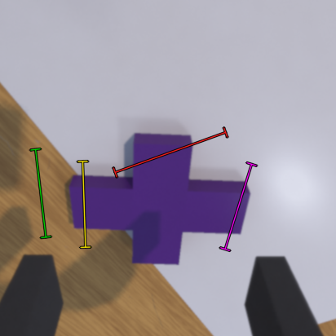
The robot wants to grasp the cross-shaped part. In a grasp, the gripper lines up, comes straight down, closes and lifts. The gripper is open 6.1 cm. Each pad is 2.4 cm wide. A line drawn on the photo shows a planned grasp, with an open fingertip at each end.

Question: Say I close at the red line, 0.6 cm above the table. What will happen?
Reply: A finger hits the cross-shaped part on the way in.
